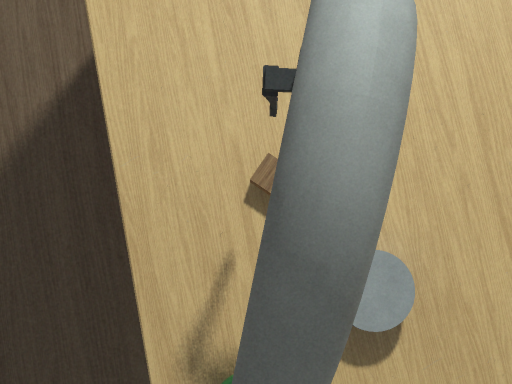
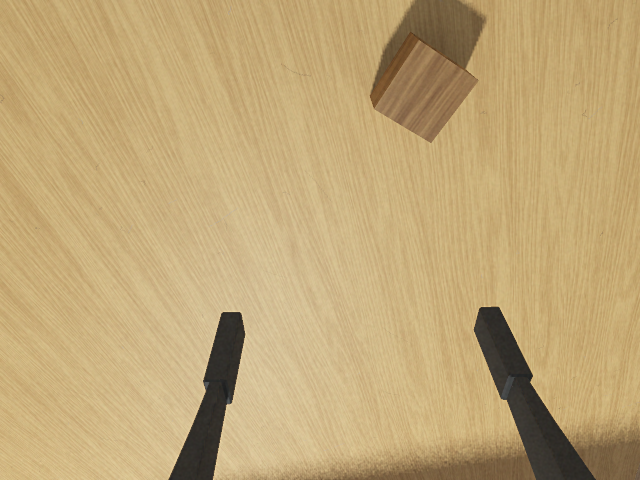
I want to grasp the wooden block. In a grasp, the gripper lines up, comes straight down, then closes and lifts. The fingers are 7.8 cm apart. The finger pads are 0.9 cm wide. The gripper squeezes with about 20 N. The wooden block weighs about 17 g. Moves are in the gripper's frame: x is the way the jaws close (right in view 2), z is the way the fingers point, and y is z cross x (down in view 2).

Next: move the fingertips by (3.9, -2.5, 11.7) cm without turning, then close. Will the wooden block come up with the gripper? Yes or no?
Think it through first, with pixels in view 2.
Open fingertips: (344, 125) and (492, 121)
Their height above the table: 0.9 cm
Way in: clear.
The fingers overlap it by 1.3 cm from their tips.
They meet a corner or a slope.
That's too steep for friction to hold.
Answer: No

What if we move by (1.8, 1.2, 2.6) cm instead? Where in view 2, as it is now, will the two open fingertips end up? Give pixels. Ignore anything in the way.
(302, 296) and (495, 292)

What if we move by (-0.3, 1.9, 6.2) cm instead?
(262, 256) and (424, 252)

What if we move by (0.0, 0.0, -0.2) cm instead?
(242, 328) and (478, 324)

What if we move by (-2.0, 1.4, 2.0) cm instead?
(205, 313) and (402, 309)

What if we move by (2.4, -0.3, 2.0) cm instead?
(316, 277) and (527, 272)

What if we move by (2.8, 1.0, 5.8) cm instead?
(325, 245) and (494, 241)

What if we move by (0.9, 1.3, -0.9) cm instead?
(271, 367) and (503, 363)

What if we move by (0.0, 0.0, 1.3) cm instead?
(249, 296) and (464, 291)
